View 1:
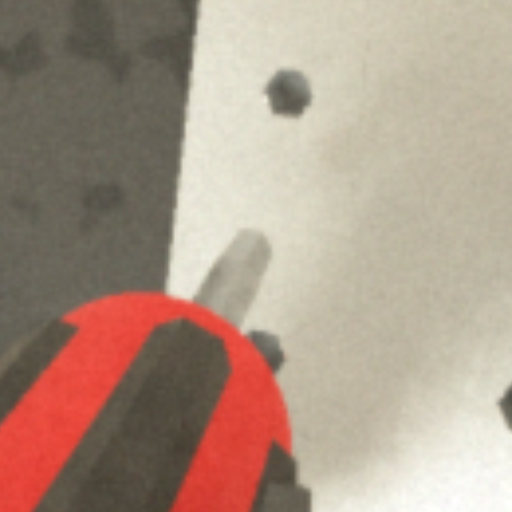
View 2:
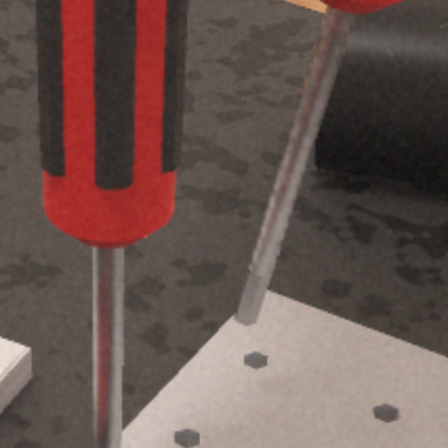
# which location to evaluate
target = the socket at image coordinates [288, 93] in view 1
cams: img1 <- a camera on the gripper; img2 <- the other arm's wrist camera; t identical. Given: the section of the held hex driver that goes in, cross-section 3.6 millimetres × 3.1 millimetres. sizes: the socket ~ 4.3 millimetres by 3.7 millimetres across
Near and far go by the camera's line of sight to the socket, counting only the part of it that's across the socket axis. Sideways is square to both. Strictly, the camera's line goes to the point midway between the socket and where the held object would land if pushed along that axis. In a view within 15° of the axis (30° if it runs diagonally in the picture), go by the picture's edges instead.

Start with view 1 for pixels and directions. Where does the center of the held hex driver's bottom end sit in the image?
(250, 249)

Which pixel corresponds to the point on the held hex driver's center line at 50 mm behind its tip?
(162, 414)

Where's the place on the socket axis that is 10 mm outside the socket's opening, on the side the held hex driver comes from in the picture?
(256, 102)

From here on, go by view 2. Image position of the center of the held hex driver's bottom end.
(244, 318)

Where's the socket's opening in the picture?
(256, 359)

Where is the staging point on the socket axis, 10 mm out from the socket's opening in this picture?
(260, 309)

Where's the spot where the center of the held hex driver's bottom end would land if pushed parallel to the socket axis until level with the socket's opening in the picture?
(237, 401)

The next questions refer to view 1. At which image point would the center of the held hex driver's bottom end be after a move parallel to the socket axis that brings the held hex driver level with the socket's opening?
(301, 222)

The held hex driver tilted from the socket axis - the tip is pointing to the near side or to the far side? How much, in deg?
Far side, 9 degrees

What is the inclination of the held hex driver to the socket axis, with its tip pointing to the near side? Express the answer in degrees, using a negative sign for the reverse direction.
-9

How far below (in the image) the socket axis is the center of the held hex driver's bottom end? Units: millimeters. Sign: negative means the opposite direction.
10.0

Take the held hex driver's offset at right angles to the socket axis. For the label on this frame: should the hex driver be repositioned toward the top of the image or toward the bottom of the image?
Top

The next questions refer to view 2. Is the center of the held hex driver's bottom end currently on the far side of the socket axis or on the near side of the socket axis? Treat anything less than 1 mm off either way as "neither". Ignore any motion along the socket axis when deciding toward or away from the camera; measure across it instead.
Near side

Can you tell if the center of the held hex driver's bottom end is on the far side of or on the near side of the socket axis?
Near side
